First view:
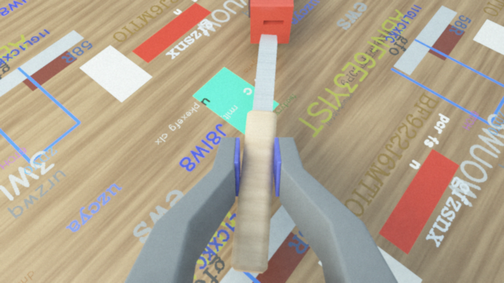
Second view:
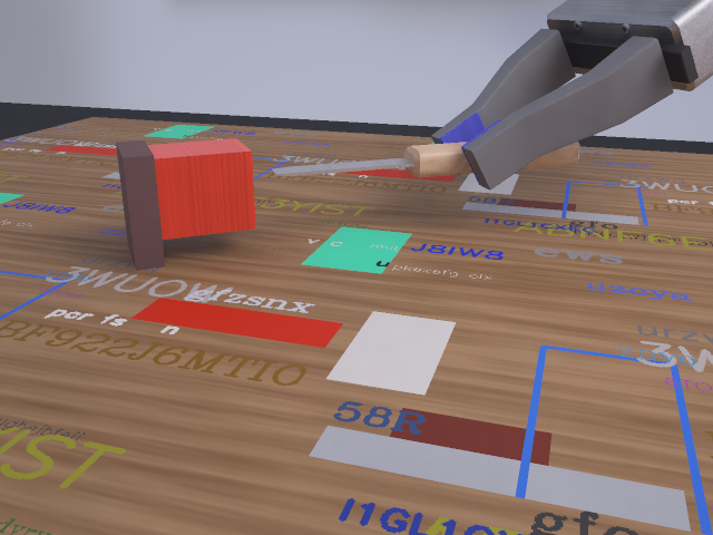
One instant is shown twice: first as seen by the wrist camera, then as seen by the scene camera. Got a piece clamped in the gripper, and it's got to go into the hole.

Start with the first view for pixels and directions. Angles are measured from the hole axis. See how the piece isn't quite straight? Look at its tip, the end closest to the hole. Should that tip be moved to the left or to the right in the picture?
Left
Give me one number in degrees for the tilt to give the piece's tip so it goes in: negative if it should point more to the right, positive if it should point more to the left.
+5°
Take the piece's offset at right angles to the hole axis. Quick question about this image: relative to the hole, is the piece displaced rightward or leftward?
It's displaced leftward.
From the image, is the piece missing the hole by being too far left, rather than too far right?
Yes
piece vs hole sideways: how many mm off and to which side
3.4 mm, left
